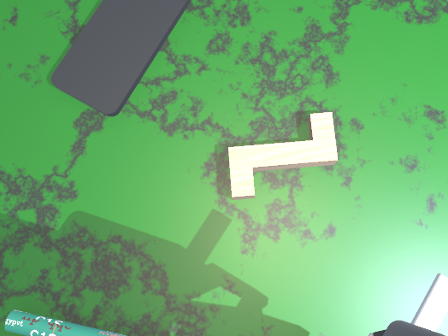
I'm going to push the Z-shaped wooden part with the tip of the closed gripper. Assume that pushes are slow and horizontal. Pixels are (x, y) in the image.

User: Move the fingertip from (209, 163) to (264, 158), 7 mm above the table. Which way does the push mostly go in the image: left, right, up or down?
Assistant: right

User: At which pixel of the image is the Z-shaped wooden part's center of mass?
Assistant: (282, 156)

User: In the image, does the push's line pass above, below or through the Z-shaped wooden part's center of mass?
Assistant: Through it

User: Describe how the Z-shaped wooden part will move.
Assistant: It slides along with almost no turn.
